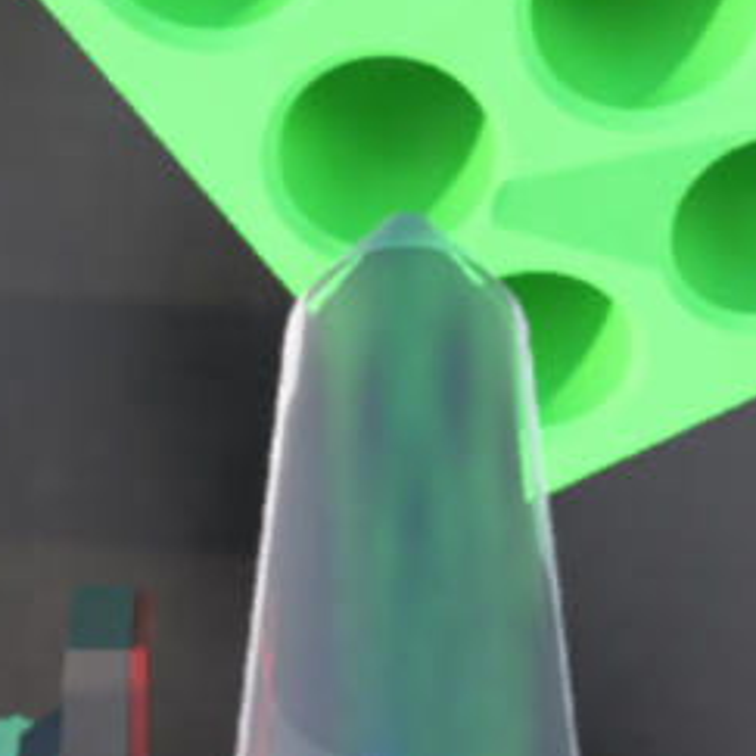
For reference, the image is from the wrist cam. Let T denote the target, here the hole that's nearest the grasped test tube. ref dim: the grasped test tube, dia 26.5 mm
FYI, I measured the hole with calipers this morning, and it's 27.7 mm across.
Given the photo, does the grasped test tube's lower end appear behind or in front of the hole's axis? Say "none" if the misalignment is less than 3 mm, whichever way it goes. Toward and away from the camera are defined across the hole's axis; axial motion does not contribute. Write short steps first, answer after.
Tip at (407, 234), hole at (386, 165)
Gap along the axis ≈ 7.9 mm
Pushed straight in, it lands at (407, 201)
Its miss has a component of 36.5 px away from the viewer
Scale that way ≈ 6.99 px/mm
Offset = 36.5 / 6.99 = 5.2 mm
Final answer: Behind
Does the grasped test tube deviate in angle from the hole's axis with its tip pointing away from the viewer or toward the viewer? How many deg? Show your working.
Tip at (407, 234)
50 mm back along its center line: (407, 512)
If it were straight, that would be at (407, 512)
The difference has a component of 0.0 px toward the viewer
At about 7.73 px/mm, that's 0.0 / 7.73 = 0.0 mm
Its back end leans asin(0.0 / 50) = 0° that way
Final answer: 0 deg
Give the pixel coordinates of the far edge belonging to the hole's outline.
(386, 258)
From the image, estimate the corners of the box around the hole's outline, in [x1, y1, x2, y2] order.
[276, 61, 496, 258]
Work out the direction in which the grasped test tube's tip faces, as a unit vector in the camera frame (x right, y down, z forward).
[0.00, -0.63, 0.78]
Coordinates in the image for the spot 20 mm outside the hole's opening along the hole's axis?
(384, 250)
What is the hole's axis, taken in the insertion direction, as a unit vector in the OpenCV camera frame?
[0.00, -0.63, 0.78]
